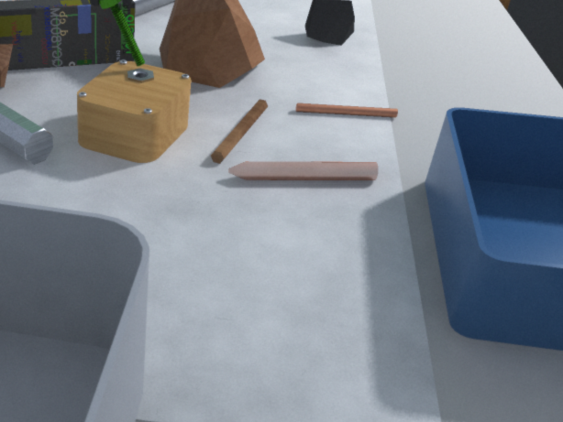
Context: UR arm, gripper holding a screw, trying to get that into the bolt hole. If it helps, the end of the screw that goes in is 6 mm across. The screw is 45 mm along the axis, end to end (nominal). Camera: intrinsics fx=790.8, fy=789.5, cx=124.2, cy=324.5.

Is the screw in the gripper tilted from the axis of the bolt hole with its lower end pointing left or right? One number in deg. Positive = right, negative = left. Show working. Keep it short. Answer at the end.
Lower end at [140, 64]
30 mm back along its center line: [120, 18]
If it were straight, that would be at [142, 14]
The difference has a component of 22.4 px left
At about 1.71 px/mm, that's 22.4 / 1.71 = 13.1 mm
Its upper end leans asin(13.1 / 30) = 26° that way, so its lower end points right
Answer: 26
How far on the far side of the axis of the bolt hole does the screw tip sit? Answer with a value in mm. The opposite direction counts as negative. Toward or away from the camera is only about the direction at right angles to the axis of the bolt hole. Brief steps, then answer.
Lower end at [140, 64], bolt hole at [140, 74]
Gap along the axis ≈ 2.3 mm
Pushed straight in, it lands at [140, 67]
Its miss has a component of 6.6 px farther from the camera
Scale that way ≈ 0.7 px/mm
Offset = 6.6 / 0.7 = 9.4 mm
Answer: 9.4
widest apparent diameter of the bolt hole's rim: 12 px
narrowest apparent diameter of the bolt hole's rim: 5 px
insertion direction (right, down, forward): [-0.02, 0.75, 0.67]
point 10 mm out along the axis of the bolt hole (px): [141, 58]
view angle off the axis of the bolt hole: 66 degrees
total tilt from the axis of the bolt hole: 26 degrees
